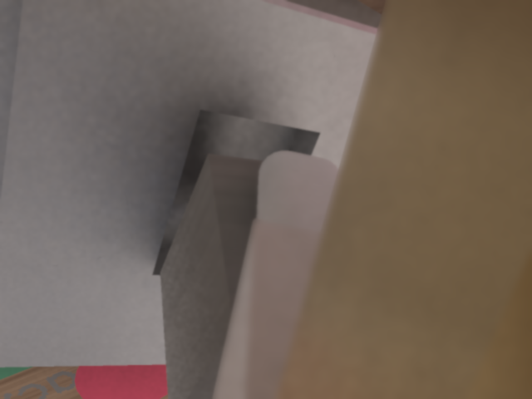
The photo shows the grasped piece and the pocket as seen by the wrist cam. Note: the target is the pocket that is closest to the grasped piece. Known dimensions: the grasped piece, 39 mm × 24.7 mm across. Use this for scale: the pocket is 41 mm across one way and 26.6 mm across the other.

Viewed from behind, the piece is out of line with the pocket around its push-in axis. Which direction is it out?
Counterclockwise
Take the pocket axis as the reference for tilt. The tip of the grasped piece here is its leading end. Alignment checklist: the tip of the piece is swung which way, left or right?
right
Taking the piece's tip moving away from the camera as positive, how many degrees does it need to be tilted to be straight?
14°
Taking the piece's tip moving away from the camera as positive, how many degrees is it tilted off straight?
-14°
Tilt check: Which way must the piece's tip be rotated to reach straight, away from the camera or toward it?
The tip must be rotated 14° away from the camera.
